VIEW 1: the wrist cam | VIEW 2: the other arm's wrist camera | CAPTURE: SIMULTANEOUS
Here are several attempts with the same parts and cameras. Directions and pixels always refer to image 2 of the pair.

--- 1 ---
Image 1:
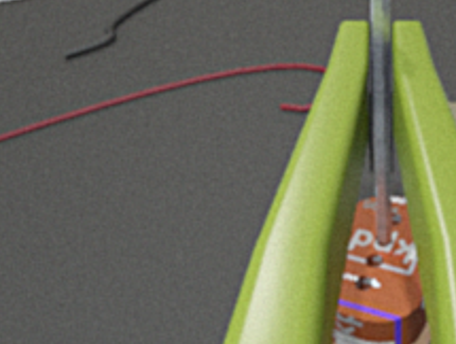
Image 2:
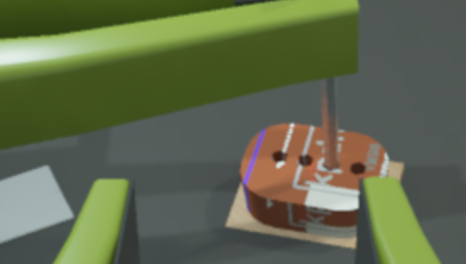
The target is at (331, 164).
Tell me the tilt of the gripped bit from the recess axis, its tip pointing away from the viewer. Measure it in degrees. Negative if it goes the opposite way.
0
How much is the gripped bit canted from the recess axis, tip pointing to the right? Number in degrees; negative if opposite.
0

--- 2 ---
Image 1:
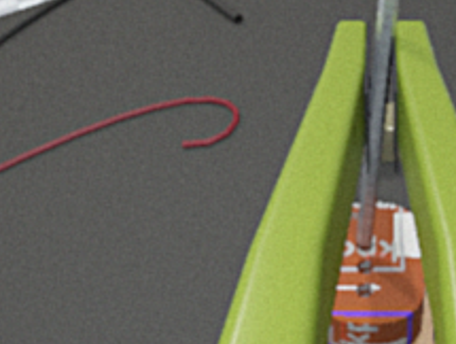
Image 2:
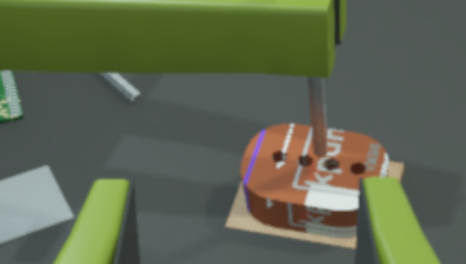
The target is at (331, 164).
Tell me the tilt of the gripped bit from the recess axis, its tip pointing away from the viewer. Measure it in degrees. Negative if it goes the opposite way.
4
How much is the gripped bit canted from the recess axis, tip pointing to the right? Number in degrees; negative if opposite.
1

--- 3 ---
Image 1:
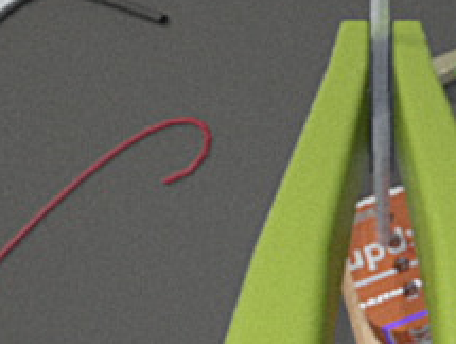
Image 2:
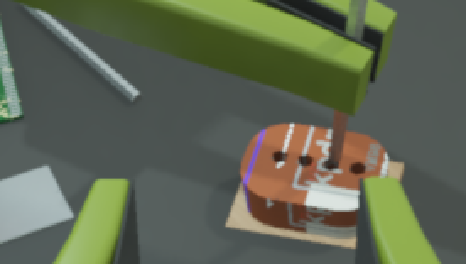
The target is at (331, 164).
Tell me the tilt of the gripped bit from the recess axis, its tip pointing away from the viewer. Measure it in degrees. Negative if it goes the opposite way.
15
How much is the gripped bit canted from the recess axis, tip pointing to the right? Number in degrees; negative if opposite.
-5

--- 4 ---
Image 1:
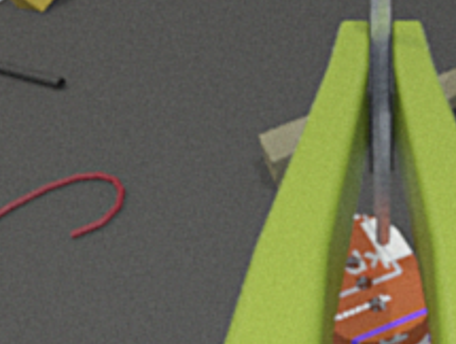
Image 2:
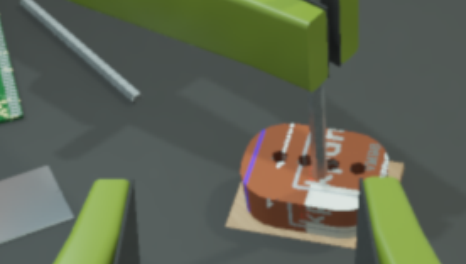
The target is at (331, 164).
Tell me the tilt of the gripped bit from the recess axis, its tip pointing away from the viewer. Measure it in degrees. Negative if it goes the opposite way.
0
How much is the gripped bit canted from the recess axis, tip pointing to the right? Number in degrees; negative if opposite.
0
